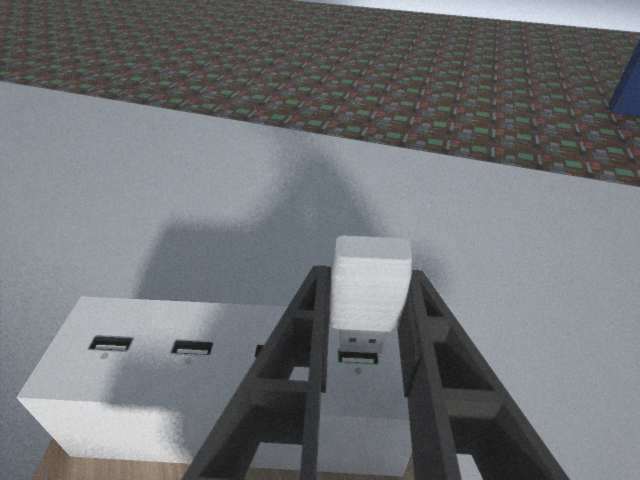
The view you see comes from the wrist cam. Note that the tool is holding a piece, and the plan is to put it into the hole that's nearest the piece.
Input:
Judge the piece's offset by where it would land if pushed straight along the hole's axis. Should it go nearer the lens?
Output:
No
